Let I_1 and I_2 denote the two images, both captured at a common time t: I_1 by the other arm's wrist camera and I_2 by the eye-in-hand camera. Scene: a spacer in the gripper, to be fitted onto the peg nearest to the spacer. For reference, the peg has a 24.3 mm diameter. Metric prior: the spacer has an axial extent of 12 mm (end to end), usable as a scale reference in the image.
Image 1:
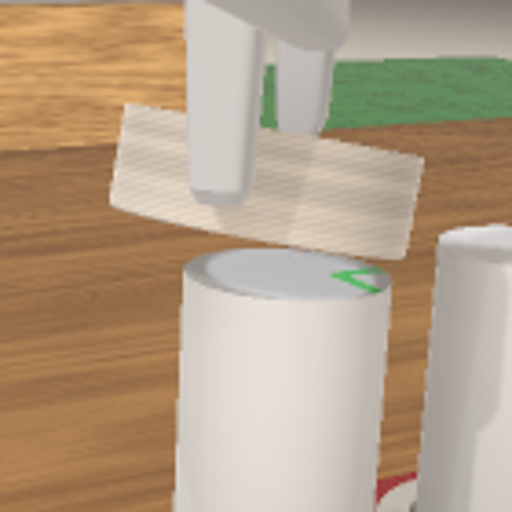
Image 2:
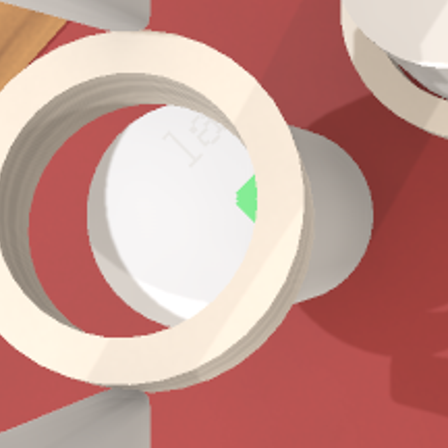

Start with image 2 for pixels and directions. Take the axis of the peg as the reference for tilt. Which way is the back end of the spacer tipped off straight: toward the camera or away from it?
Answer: The back end is tipped toward the camera.
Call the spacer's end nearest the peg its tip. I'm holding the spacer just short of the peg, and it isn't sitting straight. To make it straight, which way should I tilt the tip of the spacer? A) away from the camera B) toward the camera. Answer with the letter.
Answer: B
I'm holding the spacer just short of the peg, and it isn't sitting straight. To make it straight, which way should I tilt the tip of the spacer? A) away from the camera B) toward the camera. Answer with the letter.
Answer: B
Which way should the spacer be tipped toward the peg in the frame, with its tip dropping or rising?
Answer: rising
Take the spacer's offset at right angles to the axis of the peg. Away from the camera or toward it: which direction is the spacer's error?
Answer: Away from the camera.
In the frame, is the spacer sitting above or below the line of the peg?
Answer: Below
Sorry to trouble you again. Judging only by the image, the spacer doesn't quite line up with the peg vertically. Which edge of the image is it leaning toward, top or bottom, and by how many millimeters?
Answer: Bottom, 1 mm
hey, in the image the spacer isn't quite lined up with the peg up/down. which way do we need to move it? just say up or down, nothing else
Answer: up
